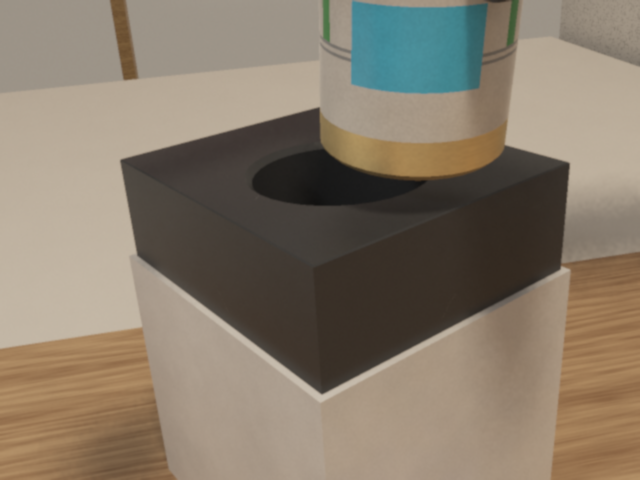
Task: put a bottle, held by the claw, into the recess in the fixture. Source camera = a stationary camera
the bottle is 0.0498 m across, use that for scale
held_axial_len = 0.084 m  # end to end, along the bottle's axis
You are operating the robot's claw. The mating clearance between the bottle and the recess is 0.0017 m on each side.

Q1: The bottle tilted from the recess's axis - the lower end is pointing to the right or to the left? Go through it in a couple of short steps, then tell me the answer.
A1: Lower end at (411, 143)
30 mm back along its center line: (417, 33)
If it were straight, that would be at (410, 31)
The difference has a component of 6.2 px to the right
At about 3.95 px/mm, that's 6.2 / 3.95 = 1.6 mm
Its rear end leans asin(1.6 / 30) = 3° that way, so its lower end points to the left
Final answer: left

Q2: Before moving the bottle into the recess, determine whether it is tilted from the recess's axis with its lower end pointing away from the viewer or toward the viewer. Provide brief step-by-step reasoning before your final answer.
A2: If it were straight, the bottle would be seen about 72° from end-on
It's seen about 67° from end-on
Its rear end leans 72 - 67 = 5° toward the viewer, so its lower end points away from the viewer
Final answer: away

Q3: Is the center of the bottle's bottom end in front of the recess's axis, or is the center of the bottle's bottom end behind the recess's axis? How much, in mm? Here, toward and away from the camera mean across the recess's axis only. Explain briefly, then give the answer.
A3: Lower end at (411, 143), recess at (338, 169)
Gap along the axis ≈ 12.4 mm
Pushed straight in, it lands at (411, 185)
Its miss has a component of 18.9 px toward the viewer
Scale that way ≈ 1.22 px/mm
Offset = 18.9 / 1.22 = 15.5 mm
Final answer: in front, 15.5 mm
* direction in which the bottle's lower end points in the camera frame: [0.01, 0.86, 0.51]
